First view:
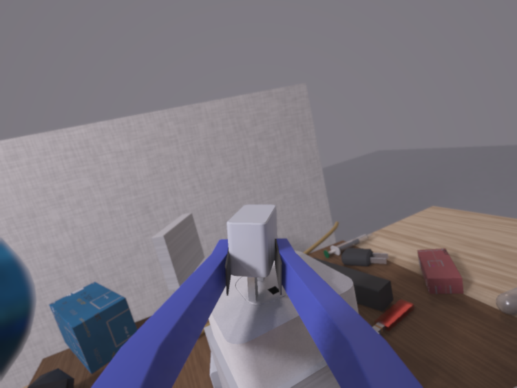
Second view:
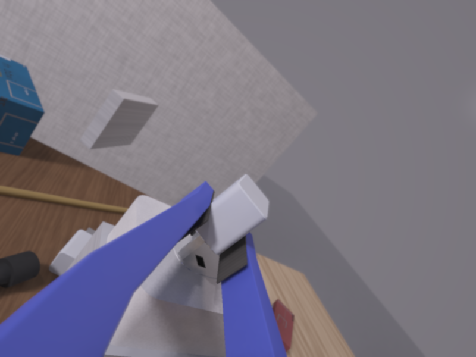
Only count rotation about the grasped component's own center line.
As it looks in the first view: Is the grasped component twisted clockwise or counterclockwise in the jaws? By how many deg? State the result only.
13° clockwise
